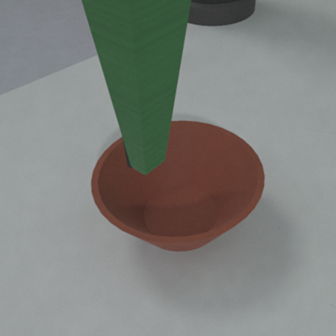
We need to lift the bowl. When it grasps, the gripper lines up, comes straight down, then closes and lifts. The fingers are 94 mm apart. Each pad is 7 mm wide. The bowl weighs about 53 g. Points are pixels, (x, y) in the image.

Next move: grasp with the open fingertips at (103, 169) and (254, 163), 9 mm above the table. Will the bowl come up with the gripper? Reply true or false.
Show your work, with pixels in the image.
Way in: clear.
The fingers overlap it by 26 mm from their tips.
They meet a corner or a slope.
That's too steep for friction to hold.
Answer: false
